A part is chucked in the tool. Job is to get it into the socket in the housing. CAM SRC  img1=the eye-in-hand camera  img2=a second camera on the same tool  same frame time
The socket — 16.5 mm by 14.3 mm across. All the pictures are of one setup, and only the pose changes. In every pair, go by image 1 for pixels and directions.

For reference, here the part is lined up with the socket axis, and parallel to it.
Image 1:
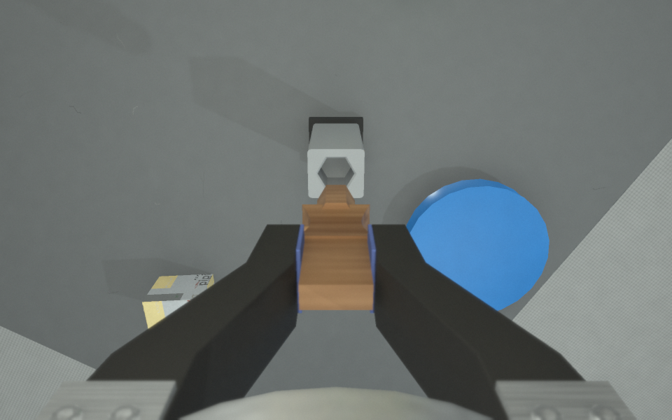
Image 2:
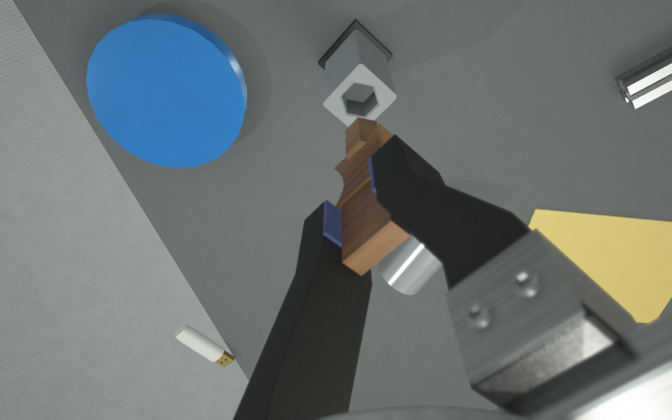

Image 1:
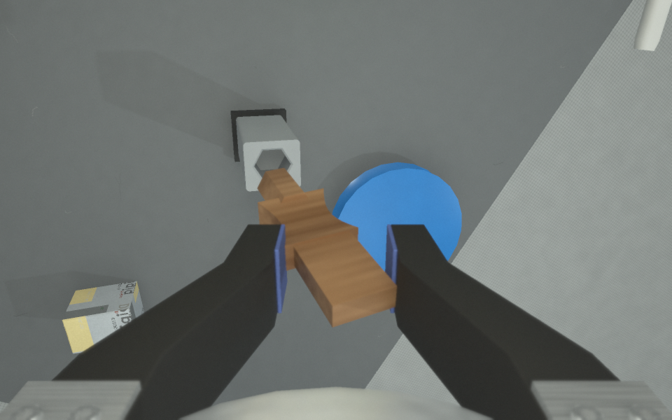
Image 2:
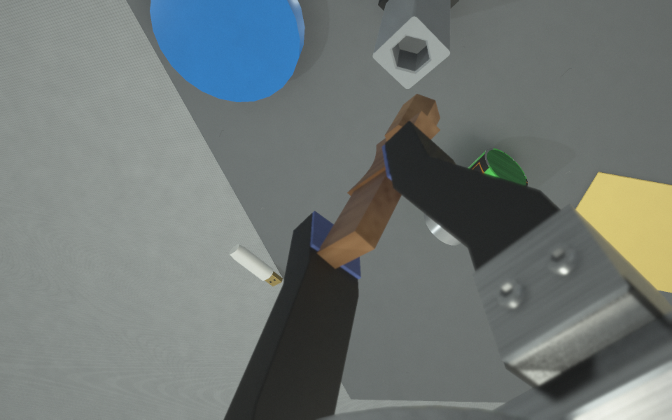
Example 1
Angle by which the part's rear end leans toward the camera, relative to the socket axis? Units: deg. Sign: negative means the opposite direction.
-12
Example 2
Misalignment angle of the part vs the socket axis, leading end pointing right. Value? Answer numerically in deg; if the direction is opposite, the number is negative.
-8
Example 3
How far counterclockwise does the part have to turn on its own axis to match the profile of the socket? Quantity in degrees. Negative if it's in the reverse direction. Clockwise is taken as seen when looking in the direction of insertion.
-3
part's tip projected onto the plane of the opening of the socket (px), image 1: x=263, y=154

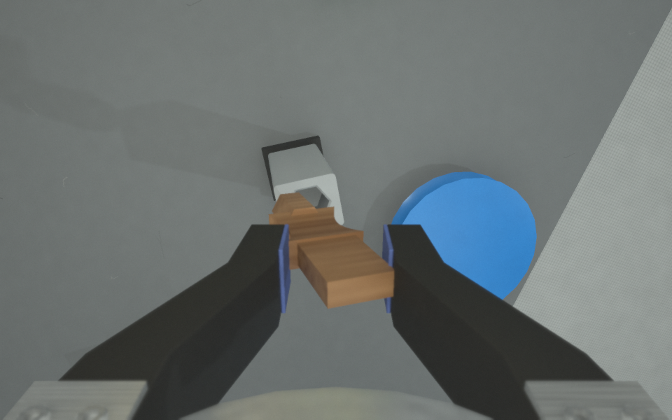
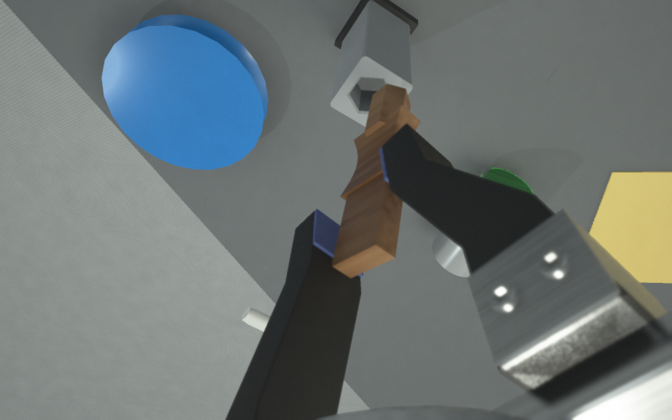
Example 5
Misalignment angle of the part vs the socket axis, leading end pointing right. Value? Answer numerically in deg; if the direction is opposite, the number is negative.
-10
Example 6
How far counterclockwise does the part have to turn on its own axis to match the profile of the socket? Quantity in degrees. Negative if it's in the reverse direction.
+10
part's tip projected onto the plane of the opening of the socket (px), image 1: x=287, y=200

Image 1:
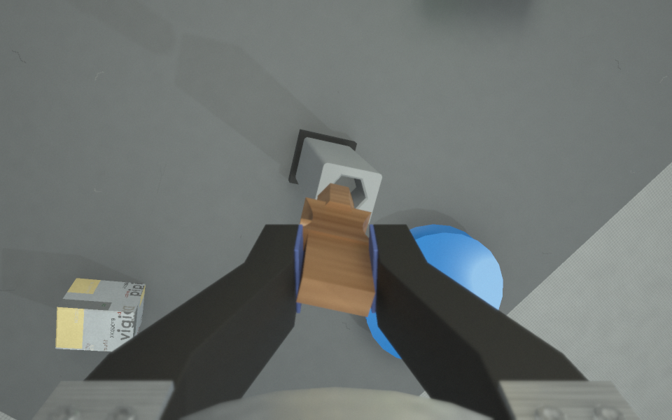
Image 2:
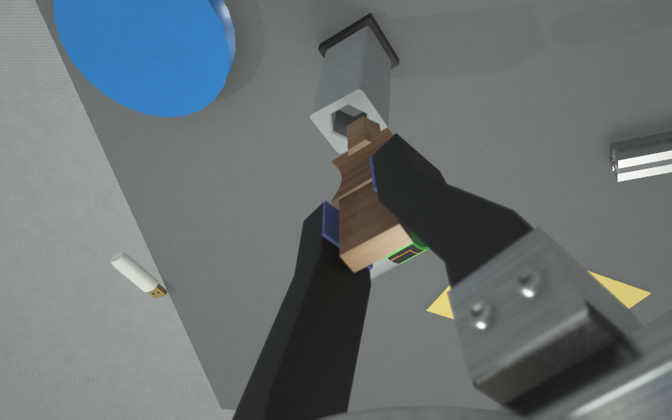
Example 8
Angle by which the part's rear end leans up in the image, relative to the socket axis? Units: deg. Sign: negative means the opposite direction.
-2
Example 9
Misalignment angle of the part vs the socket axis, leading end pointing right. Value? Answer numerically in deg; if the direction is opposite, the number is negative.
+11
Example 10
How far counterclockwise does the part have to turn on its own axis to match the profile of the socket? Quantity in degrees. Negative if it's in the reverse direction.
-1
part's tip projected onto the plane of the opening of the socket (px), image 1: x=330, y=190

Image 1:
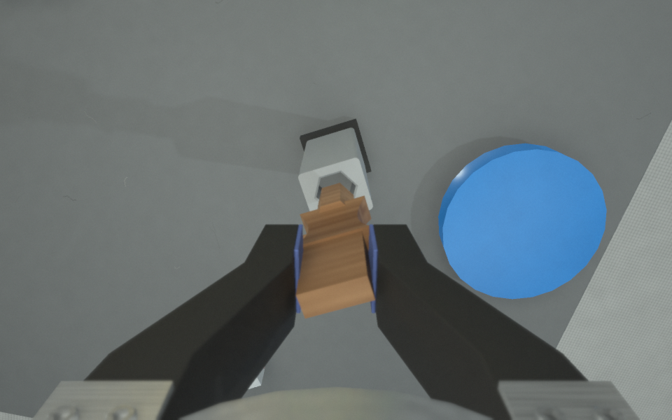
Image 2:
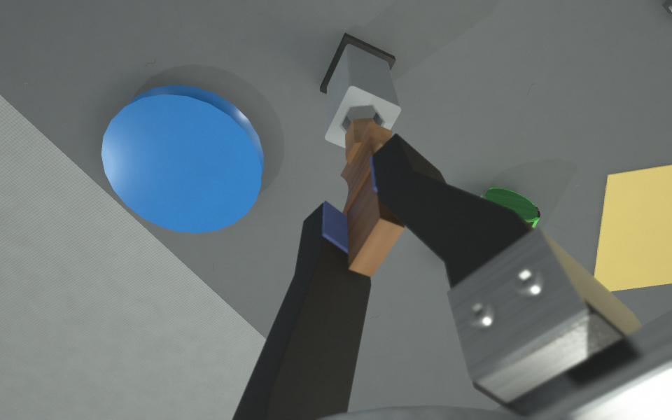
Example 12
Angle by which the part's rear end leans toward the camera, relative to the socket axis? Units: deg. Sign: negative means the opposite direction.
0
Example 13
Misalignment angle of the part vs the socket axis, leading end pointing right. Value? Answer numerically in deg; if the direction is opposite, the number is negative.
0
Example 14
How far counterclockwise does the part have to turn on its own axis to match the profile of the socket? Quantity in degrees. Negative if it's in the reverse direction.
0
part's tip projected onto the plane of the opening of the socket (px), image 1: x=335, y=192
